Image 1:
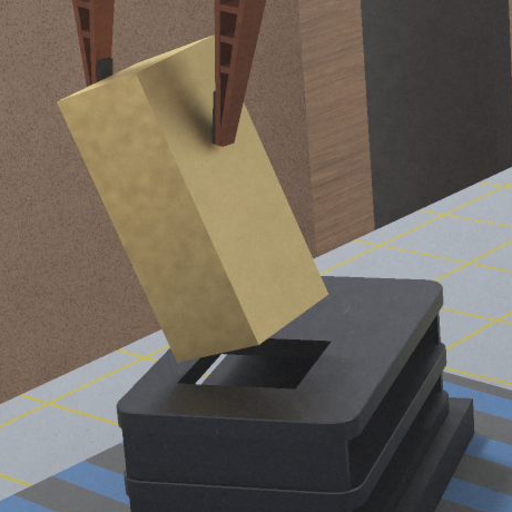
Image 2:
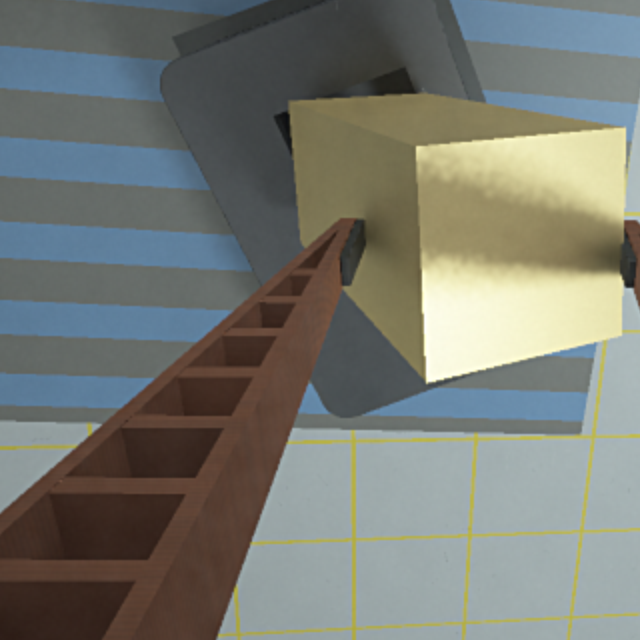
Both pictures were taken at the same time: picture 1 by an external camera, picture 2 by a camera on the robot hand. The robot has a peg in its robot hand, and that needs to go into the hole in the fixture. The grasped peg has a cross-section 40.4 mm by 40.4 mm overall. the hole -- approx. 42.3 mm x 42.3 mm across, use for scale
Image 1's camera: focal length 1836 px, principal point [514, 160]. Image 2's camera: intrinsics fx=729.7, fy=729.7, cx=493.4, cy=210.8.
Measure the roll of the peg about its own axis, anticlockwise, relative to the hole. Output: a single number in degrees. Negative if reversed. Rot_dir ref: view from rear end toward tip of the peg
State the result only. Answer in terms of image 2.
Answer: -20
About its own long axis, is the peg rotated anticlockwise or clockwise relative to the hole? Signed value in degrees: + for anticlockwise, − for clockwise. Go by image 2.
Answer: -20
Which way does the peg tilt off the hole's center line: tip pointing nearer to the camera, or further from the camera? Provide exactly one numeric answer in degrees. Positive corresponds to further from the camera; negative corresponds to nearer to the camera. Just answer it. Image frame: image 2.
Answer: 11
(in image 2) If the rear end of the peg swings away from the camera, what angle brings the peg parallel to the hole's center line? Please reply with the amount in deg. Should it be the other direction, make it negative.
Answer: 11
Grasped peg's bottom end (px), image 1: [253, 328]
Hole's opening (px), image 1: [256, 361]
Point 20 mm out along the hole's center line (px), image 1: [251, 308]
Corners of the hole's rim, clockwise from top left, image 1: [220, 336], [331, 341], [295, 389], [176, 383]
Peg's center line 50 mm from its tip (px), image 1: [194, 198]
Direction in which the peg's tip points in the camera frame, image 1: [0.38, 0.91, 0.18]
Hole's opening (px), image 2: [366, 155]
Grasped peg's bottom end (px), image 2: [364, 166]
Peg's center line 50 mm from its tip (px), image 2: [427, 198]
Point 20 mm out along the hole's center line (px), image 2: [363, 173]
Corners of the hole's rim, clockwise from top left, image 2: [272, 116], [405, 66], [454, 192], [330, 238]
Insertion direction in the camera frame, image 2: [-0.11, -0.33, 0.94]
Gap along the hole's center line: 13 mm
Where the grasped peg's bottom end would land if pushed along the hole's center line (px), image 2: [366, 155]
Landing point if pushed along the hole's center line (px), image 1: [256, 361]
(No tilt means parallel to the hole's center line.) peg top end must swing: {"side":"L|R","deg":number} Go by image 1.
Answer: {"side":"R","deg":19}
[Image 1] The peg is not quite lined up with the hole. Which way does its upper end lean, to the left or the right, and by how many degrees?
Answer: To the left, 19°
